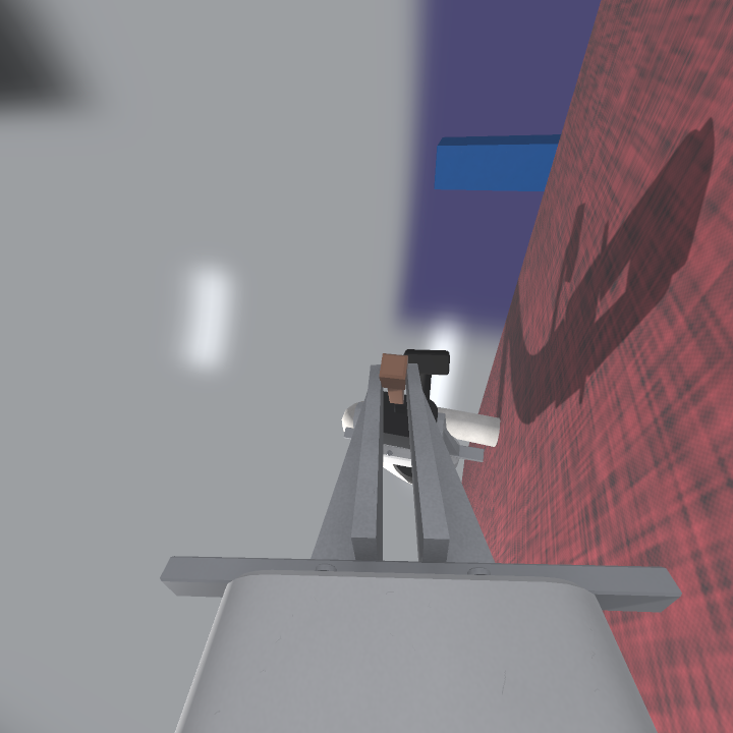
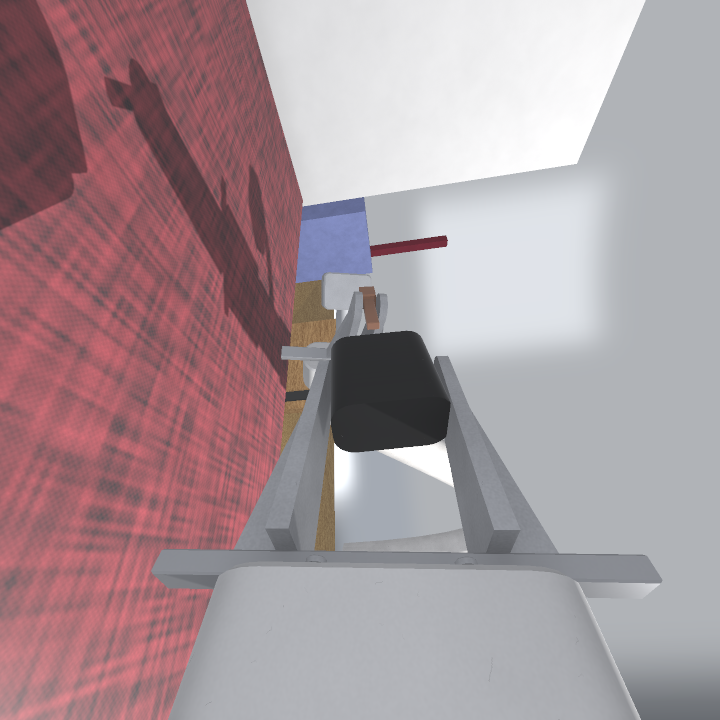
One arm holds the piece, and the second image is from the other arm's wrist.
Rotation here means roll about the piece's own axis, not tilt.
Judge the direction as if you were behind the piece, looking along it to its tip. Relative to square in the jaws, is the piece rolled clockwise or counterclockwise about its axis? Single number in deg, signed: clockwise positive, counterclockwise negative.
9
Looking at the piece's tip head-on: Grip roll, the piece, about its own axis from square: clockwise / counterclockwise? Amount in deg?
9 degrees counterclockwise
